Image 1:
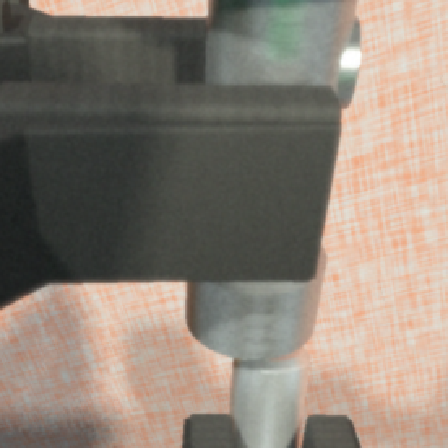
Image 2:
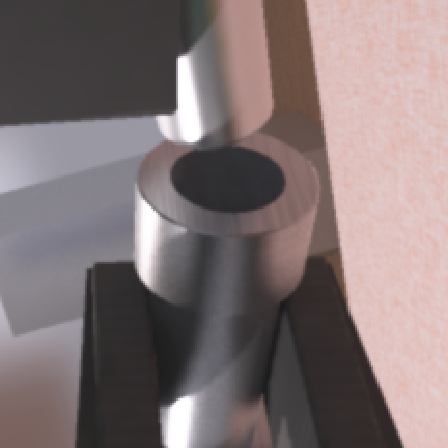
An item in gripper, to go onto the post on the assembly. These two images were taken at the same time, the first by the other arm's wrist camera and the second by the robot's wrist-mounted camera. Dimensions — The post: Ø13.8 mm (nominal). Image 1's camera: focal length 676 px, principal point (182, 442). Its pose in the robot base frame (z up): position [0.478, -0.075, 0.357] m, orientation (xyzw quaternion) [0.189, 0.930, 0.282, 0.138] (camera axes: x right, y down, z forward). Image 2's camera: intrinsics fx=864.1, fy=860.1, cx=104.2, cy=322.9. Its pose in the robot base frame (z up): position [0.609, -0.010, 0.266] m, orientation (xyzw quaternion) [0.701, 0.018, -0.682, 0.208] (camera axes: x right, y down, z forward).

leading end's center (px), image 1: (249, 319)
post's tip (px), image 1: (272, 346)
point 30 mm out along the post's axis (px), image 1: (290, 167)
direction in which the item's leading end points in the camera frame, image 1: [-0.01, 0.68, 0.73]
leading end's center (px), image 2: (227, 177)
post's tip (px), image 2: (216, 123)
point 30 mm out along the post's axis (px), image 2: (243, 294)
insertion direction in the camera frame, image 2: [-0.22, -0.67, -0.70]
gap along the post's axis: 5.1 mm
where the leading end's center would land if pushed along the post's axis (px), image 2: (222, 143)
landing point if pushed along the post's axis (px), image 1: (247, 345)

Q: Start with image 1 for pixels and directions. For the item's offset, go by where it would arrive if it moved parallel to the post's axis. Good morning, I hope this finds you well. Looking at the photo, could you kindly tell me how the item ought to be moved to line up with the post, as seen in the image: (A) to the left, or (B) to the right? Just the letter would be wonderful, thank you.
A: B

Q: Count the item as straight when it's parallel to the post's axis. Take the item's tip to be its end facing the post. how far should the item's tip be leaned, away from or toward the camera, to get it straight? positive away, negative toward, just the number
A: -13°
